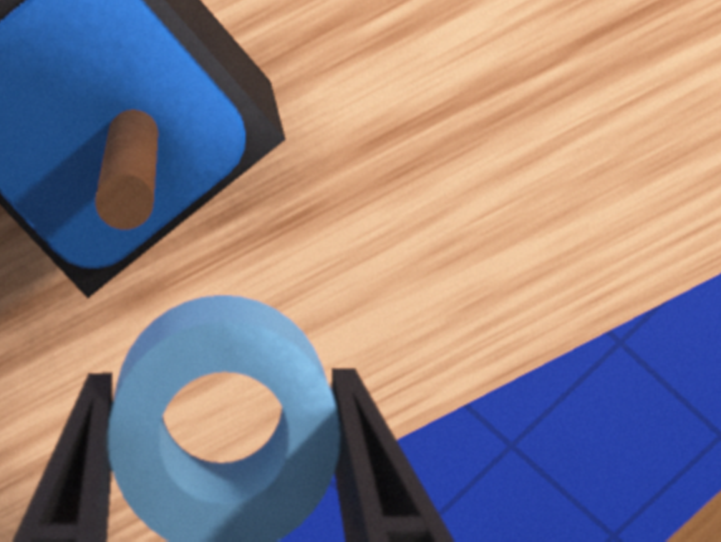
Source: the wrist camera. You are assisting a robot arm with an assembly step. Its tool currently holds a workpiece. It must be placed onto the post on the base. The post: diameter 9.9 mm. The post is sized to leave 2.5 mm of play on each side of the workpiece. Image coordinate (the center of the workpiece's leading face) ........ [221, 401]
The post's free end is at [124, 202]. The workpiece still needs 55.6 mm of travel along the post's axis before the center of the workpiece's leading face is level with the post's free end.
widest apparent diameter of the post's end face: 58 px
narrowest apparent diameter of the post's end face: 55 px
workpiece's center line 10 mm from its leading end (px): [224, 434]
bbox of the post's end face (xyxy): [95, 174, 153, 229]
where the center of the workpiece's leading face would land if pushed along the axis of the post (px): [211, 218]
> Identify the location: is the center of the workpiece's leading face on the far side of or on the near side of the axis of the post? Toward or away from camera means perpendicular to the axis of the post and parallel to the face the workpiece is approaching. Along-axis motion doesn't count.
far side
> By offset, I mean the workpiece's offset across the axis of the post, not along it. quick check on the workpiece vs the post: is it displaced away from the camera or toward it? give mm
away from the camera, 2.7 mm
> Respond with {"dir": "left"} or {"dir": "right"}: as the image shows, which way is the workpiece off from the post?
{"dir": "right"}
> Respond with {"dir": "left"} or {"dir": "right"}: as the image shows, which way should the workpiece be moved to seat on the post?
{"dir": "left"}
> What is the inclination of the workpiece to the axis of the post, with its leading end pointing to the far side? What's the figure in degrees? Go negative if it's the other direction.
11
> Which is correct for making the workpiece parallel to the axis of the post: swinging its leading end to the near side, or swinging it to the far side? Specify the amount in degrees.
near side, 11°
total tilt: 11°
